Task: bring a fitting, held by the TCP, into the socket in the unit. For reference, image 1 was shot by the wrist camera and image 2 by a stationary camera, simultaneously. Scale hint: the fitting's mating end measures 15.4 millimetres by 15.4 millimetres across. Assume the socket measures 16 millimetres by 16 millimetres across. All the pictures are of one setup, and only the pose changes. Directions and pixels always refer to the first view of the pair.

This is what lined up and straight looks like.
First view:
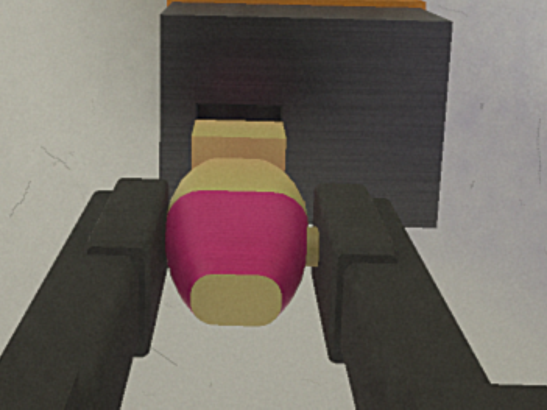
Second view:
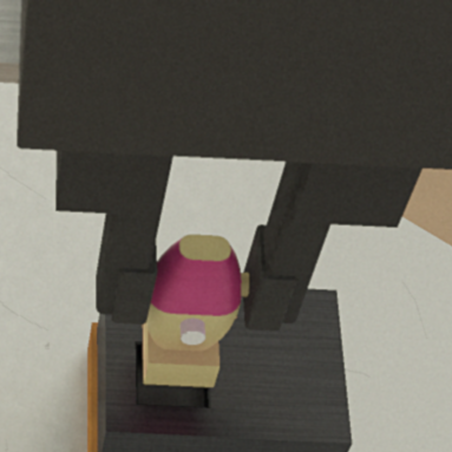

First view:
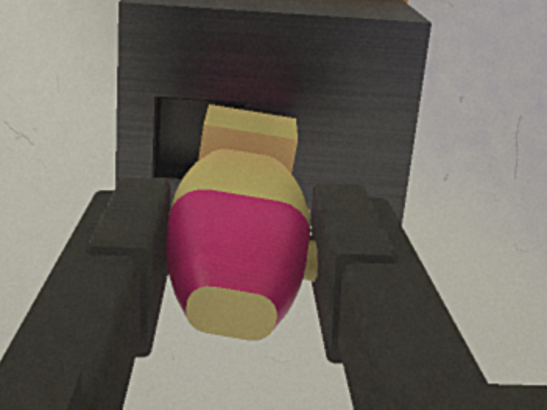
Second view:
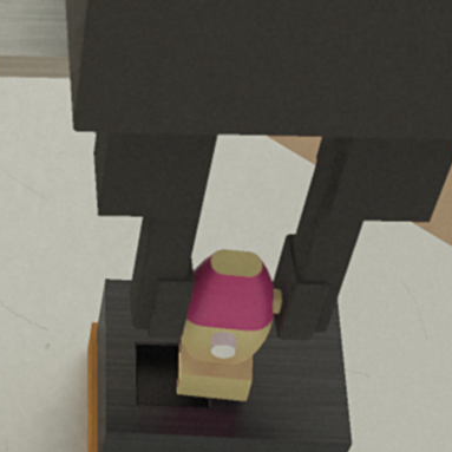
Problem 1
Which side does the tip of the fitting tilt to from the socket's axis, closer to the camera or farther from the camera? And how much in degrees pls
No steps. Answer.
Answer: Closer, 0.3°
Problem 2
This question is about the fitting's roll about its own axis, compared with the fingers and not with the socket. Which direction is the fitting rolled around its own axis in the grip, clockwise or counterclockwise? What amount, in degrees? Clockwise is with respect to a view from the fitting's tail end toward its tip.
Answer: Clockwise, 7.3°
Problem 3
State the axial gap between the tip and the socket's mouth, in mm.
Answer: 2.4 mm

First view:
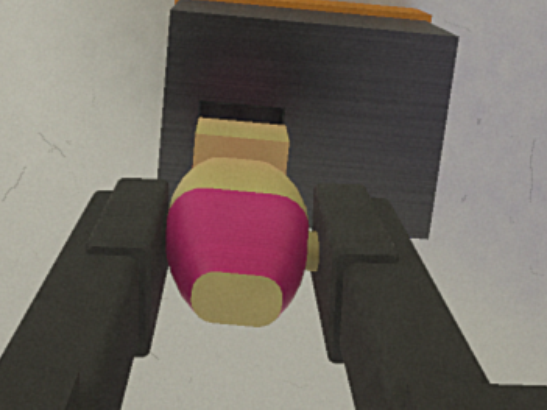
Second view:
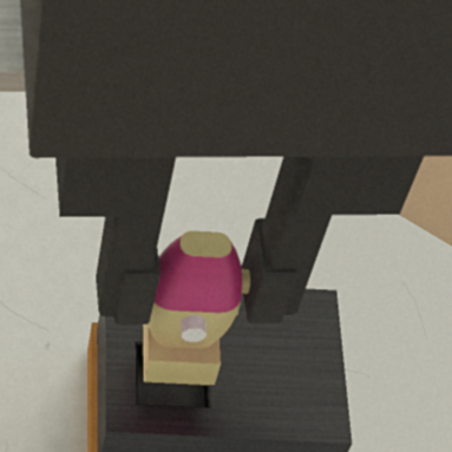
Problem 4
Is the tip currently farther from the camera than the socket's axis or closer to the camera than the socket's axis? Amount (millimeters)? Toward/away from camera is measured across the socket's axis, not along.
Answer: Closer, 0.1 mm
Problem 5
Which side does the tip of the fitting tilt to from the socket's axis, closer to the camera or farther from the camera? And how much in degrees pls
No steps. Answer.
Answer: Farther, 0.3°
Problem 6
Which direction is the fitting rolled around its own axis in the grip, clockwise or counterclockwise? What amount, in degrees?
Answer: Clockwise, 3.9°
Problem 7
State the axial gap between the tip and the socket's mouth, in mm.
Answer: 8.2 mm
